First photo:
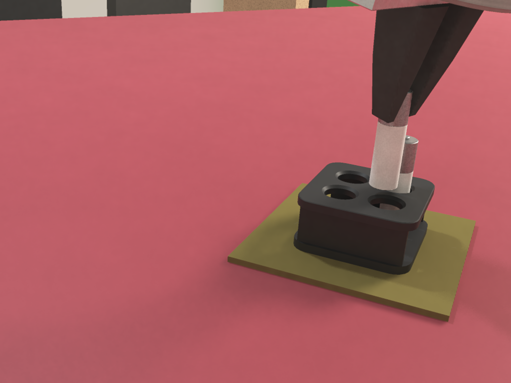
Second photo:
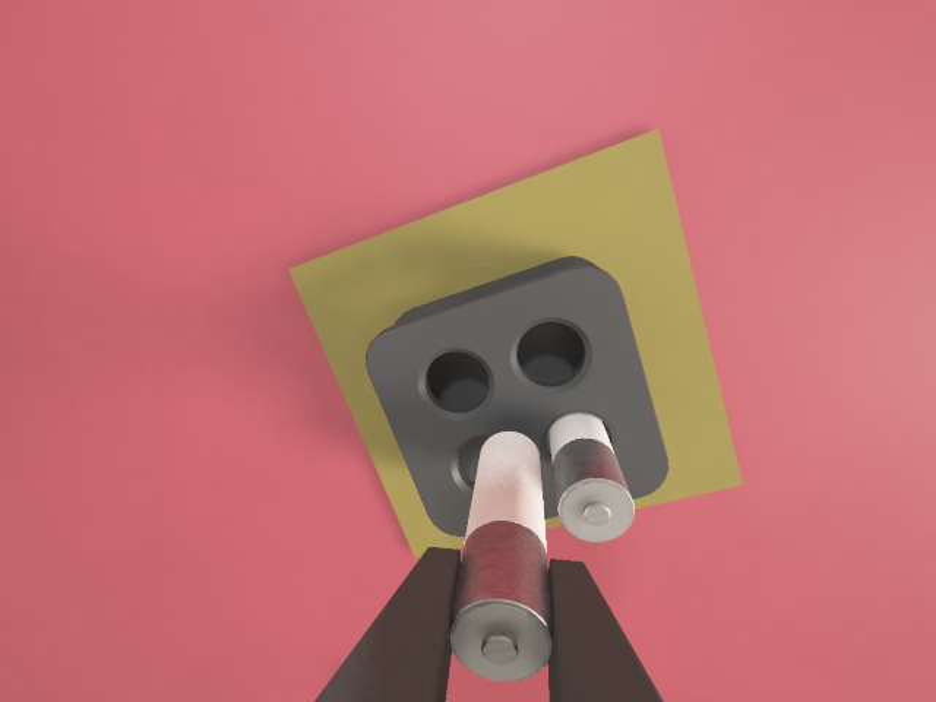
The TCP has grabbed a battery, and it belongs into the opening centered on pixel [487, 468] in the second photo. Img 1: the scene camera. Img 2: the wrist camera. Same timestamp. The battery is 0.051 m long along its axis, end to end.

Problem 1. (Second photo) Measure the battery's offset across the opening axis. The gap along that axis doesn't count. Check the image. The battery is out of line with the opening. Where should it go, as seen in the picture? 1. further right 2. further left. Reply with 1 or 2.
2
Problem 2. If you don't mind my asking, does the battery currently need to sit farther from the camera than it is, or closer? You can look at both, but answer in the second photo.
farther
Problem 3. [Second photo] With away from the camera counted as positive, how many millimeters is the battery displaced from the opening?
-7.0 mm
